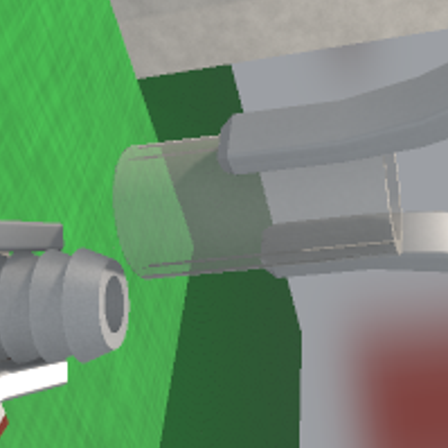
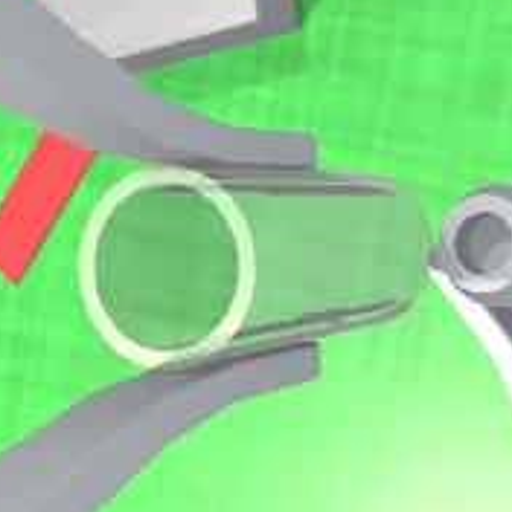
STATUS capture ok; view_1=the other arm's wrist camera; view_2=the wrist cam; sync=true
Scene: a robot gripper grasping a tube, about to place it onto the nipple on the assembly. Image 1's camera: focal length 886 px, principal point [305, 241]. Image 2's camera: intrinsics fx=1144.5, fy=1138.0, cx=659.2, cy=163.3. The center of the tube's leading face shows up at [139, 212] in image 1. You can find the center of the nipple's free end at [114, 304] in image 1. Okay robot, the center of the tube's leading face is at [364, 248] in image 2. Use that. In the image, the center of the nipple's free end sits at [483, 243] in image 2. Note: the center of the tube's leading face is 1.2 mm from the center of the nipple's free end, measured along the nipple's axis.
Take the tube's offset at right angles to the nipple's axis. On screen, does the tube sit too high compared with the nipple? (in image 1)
Yes
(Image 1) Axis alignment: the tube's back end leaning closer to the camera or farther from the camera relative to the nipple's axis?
closer
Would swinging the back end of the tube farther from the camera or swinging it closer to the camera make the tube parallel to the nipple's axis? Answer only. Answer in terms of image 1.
farther
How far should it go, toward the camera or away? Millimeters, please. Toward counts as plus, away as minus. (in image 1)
+9.9 mm
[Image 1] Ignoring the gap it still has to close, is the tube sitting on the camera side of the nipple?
No
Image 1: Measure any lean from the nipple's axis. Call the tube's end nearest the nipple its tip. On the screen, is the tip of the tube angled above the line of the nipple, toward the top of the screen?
No
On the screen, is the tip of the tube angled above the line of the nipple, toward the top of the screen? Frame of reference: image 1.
No
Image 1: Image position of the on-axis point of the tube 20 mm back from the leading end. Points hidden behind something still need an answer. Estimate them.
[260, 199]
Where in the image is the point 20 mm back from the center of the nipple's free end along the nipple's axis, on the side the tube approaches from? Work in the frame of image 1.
[246, 300]
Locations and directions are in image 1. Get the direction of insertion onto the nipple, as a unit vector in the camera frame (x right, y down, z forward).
[-0.99, 0.03, 0.12]
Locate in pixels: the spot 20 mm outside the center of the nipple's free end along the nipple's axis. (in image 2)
[415, 234]
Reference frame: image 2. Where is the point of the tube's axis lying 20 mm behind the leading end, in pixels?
[281, 256]
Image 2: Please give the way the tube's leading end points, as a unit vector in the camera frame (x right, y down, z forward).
[0.26, 0.02, 0.97]
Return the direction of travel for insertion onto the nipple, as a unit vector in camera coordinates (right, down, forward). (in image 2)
[0.25, 0.12, 0.96]
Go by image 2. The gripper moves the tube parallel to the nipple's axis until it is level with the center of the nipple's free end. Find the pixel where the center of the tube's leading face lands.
[369, 248]
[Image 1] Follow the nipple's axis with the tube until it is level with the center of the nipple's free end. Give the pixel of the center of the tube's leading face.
[132, 213]
